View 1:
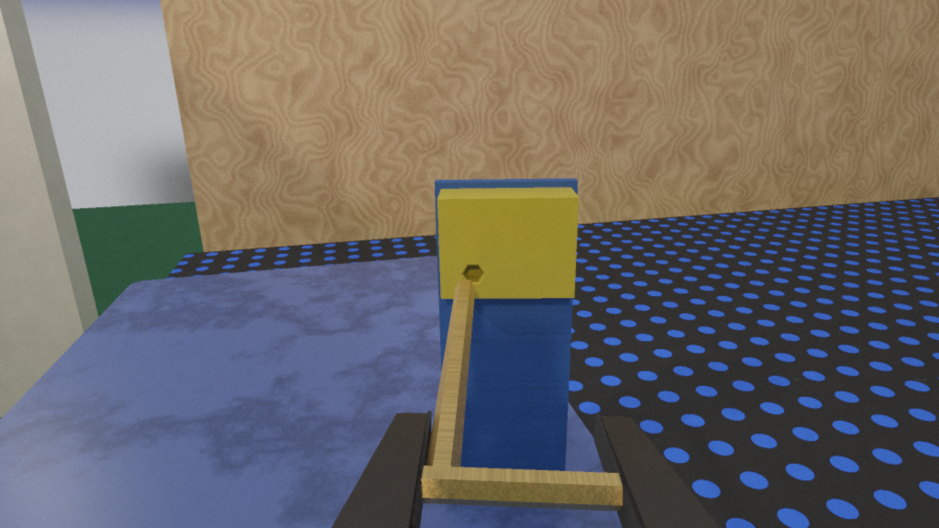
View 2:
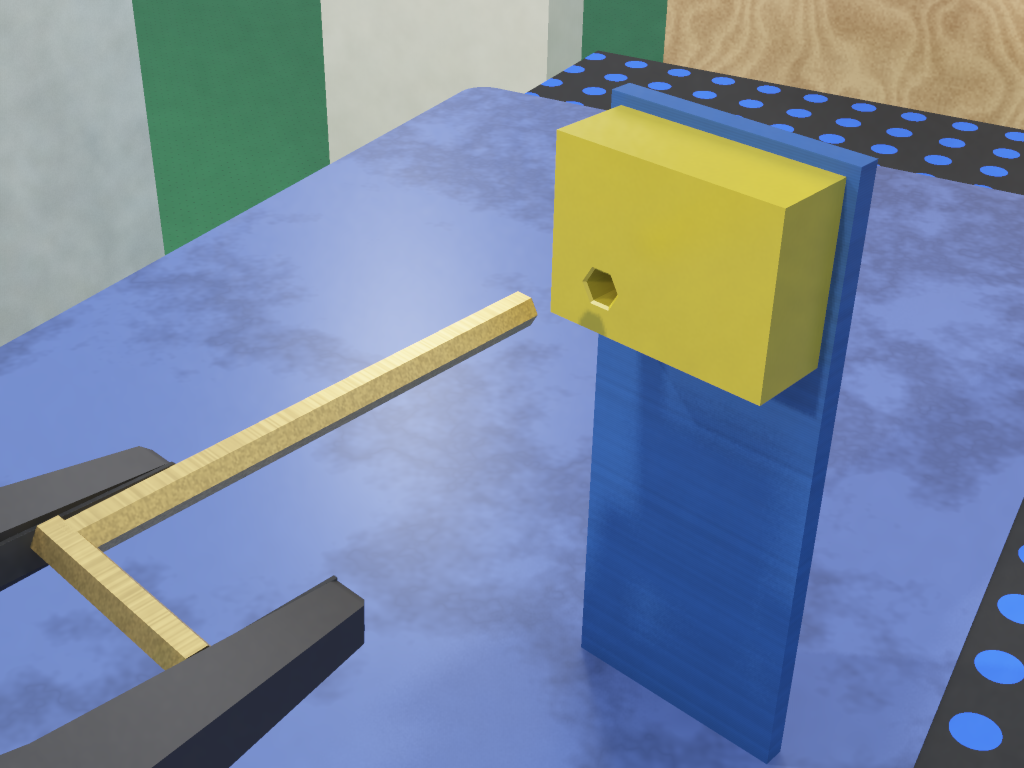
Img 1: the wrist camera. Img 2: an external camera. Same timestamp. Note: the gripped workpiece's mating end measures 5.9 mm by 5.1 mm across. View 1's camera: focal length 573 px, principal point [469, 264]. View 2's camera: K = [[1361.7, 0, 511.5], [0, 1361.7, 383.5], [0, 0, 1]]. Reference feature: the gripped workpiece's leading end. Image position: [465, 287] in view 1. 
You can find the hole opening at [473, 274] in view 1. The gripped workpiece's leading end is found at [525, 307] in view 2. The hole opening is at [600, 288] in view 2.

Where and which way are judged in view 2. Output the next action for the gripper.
Swing the gripped workpiece's rear end 2 deg towards the camera, pivoting on its tip. Shift the gripped workpiece 2.7 mm down in the image. Then guide it straight in.
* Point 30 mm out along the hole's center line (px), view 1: [471, 311]
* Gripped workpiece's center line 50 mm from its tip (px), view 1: [454, 377]
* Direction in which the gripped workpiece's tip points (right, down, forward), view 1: [0.04, -0.36, 0.93]
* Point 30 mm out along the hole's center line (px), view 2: [474, 352]
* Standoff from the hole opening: 16.3 mm
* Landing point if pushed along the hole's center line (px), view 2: [591, 275]
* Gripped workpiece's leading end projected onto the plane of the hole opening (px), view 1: [467, 269]

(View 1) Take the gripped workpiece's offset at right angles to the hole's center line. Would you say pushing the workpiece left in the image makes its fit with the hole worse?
Yes

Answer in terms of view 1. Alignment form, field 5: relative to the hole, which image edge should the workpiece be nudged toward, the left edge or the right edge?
Right edge
